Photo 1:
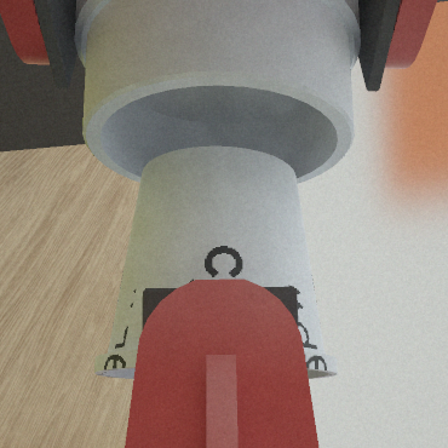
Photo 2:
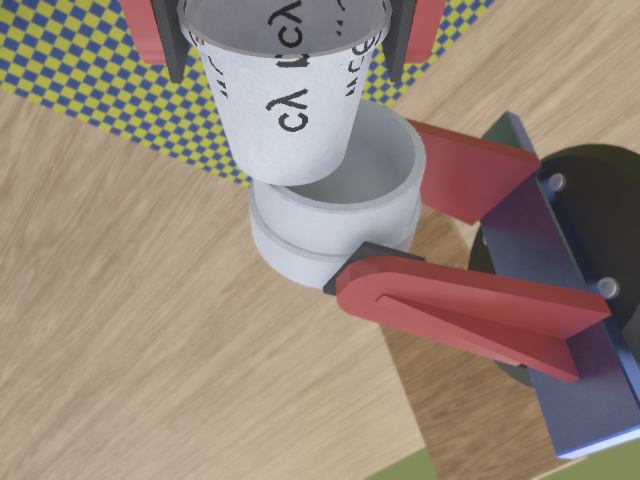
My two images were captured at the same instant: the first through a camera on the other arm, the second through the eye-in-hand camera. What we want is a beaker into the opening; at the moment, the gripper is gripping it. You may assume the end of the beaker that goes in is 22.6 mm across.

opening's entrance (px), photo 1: (220, 148)
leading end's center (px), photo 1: (219, 179)
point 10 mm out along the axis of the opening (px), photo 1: (220, 220)
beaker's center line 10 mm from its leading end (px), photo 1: (218, 244)
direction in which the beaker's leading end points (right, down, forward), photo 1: [0.00, -0.98, 0.21]
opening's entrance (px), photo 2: (338, 146)
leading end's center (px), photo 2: (288, 145)
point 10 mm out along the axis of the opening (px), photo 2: (342, 105)
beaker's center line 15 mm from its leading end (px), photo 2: (287, 79)
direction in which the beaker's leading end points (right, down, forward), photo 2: [-0.03, 0.63, 0.77]
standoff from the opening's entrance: 0.3 mm
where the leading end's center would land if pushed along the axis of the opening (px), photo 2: (288, 147)
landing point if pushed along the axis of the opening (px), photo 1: (219, 177)

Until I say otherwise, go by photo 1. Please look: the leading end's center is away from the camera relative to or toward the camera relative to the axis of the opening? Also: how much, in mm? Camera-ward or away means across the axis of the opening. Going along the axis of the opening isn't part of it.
9.9 mm away
